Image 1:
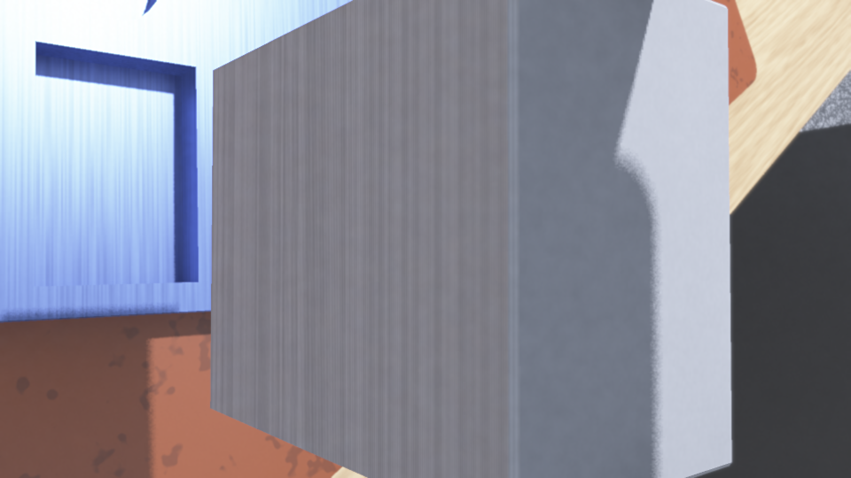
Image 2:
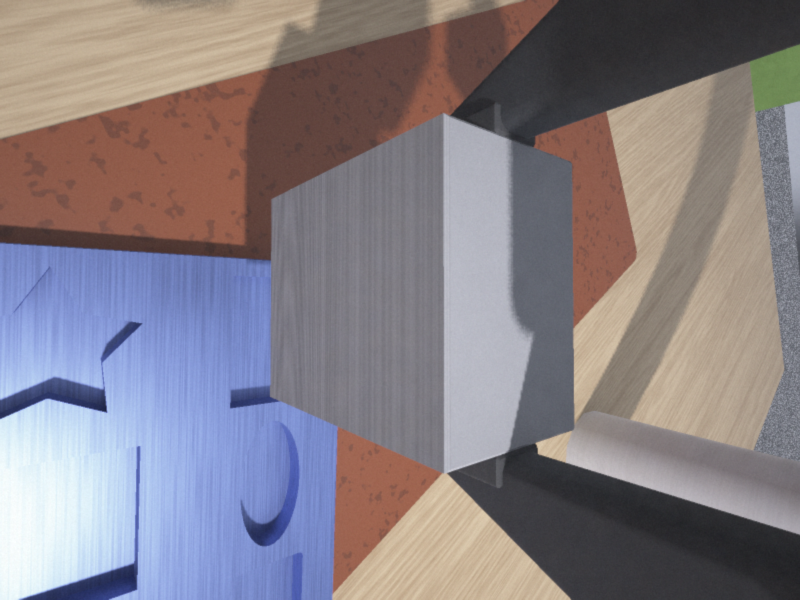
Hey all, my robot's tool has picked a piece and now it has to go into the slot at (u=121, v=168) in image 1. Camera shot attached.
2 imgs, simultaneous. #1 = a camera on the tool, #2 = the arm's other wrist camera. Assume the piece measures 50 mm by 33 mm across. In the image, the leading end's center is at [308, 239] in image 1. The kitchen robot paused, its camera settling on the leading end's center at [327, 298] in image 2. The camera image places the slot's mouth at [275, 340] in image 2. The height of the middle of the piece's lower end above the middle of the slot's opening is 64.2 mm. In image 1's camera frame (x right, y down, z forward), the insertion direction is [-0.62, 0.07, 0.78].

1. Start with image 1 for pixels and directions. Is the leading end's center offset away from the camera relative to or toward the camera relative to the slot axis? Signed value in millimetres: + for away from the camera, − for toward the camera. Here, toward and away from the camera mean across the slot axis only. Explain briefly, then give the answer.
Image 1: leading end at [308, 239], slot at [121, 168]
Image 2: leading end at [327, 298], slot at [275, 340]
Let g be the gap along the axis, d the offset away from image 1's camera, and s the offset downward in image 1
s ≈ 22.1 mm
In image 1 it looks 19.7 mm out along the axis: 0.31 g + 0.93 d - 0.19 s = 19.7
In image 2 it looks 9.6 mm out along the axis: 0.39 g - 0.74 d - 0.55 s = 9.6
Solving: g = 64.0 mm, d = 4.4 mm
Answer: 4.4
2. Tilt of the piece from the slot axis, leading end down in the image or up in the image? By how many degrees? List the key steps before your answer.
Leading end at [308, 239]
50 mm back along its center line: [532, 234]
If it were straight, that would be at [535, 210]
The difference has a component of 20.8 px down in the image
At about 9.06 px/mm, that's 20.8 / 9.06 = 2.3 mm
Its tail end leans asin(2.3 / 50) = 3° that way, so its leading end points up in the image
Answer: up, 3°
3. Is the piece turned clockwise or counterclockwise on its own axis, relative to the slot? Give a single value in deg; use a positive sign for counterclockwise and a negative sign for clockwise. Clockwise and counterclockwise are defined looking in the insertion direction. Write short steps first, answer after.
Across its leading end, its midline runs from [308, 390] to [309, 90]
Matched to the slot, that would run from [308, 390] to [309, 90]
So it's rolled about 0°
Answer: 0
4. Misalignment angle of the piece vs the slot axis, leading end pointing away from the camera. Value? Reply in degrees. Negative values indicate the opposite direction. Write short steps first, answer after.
If it were straight, the piece would be seen about 30° from end-on
It's seen about 29° from end-on
Its tail end leans 30 - 29 = 1° toward the camera, so its leading end points away from the camera
Answer: 1
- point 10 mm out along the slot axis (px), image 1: [135, 161]
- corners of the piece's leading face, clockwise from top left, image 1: [215, 75], [389, 102], [388, 379], [212, 402]
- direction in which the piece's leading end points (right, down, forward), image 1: [-0.62, 0.02, 0.79]
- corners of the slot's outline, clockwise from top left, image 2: [233, 275], [315, 279], [311, 397], [230, 408]
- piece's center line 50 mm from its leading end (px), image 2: [458, 294]
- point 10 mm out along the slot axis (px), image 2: [284, 343]
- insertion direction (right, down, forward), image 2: [-0.61, -0.03, 0.79]
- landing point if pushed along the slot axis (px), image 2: [250, 291]
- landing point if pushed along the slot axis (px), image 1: [170, 256]
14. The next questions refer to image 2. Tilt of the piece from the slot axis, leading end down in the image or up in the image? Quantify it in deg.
down, 3°
